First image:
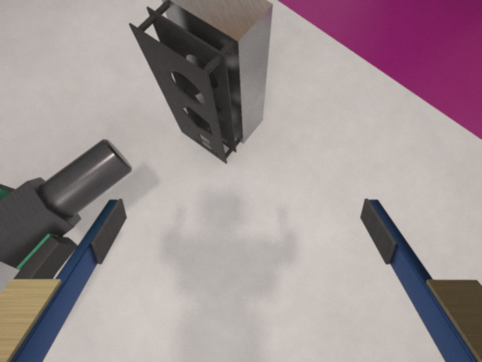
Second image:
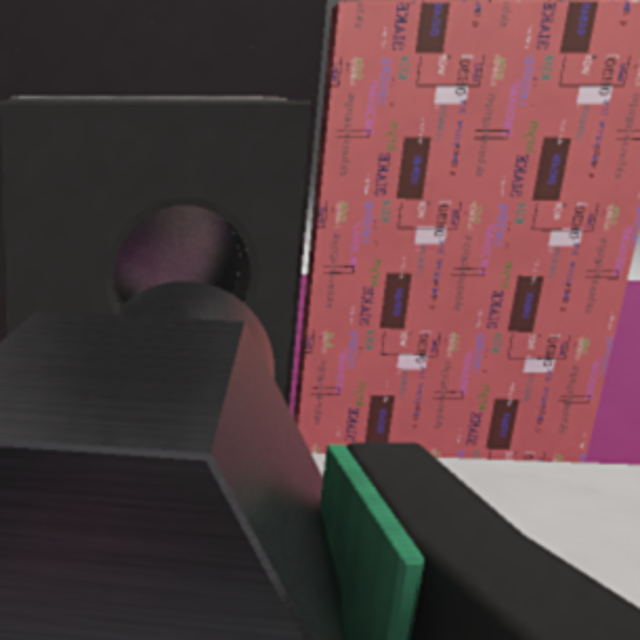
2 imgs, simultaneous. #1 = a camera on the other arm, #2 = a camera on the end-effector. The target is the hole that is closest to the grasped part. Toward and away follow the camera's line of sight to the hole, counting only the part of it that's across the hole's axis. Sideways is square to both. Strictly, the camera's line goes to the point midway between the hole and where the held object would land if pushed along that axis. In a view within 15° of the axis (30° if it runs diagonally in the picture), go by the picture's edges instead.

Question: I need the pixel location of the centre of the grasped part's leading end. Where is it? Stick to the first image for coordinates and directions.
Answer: (119, 153)

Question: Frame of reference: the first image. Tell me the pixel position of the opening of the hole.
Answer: (186, 88)

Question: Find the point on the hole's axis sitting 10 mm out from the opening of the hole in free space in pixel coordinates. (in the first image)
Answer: (178, 97)

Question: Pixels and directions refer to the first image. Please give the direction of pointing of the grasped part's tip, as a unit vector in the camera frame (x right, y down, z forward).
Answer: [0.75, -0.63, 0.18]

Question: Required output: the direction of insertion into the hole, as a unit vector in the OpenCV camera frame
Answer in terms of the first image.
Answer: [0.61, -0.76, 0.23]

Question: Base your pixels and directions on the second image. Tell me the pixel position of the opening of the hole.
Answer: (182, 278)

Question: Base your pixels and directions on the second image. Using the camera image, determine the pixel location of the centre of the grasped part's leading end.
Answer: (184, 367)

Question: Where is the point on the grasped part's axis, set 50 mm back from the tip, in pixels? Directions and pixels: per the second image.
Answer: (142, 466)

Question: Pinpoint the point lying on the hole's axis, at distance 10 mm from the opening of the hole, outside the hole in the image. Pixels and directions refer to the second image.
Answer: (185, 285)

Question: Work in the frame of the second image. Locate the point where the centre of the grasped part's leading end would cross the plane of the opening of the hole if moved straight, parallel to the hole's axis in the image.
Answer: (159, 289)

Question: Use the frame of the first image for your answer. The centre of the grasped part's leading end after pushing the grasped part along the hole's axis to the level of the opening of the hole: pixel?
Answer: (182, 87)

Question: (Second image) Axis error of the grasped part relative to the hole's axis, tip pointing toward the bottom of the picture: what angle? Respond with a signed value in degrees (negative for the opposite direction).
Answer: 0

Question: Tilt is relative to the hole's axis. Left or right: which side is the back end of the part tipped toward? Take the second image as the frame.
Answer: Left

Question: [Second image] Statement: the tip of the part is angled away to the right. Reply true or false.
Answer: true

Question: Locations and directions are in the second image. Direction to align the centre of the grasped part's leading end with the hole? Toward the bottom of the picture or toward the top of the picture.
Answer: Up

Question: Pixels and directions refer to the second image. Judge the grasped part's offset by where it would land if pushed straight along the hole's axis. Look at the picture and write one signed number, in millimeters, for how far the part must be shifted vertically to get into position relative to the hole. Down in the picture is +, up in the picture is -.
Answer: -3 mm

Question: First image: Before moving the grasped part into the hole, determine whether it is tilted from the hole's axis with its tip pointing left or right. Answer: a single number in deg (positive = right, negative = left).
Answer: 10

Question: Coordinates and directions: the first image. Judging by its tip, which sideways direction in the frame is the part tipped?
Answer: Right

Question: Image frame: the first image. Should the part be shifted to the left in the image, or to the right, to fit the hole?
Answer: It should be shifted to the right.
